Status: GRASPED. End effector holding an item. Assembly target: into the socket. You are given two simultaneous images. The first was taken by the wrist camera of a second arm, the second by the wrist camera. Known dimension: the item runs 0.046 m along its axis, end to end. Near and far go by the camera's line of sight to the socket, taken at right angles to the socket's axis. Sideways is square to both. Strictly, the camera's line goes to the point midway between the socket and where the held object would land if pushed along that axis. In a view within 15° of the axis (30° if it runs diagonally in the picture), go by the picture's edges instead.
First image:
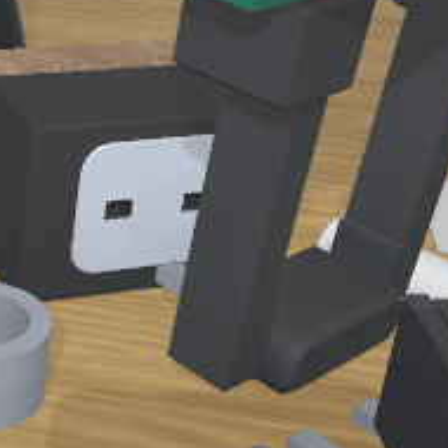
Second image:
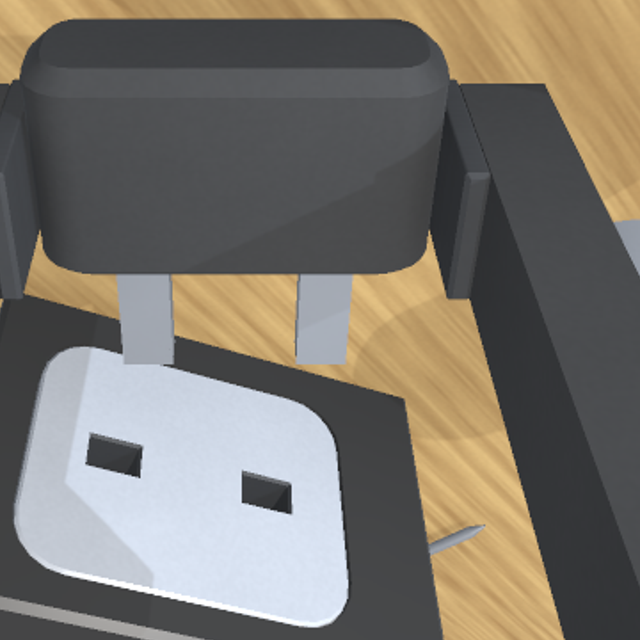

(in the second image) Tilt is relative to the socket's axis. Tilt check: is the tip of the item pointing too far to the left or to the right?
right
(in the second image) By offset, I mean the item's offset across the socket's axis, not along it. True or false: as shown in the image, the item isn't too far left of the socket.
False
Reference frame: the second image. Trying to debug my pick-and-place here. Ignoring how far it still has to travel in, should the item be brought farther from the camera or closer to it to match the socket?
Closer
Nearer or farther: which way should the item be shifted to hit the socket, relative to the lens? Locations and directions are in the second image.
Nearer
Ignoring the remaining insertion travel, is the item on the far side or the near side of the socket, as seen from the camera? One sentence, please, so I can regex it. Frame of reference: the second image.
It is on the far side.
